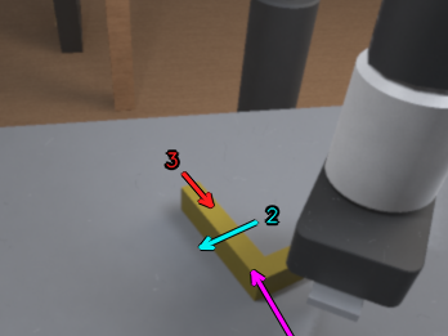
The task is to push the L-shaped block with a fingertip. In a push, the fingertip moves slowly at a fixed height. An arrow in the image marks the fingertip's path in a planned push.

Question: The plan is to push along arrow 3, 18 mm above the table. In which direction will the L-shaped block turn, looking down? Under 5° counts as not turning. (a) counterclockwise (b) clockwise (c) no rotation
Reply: c
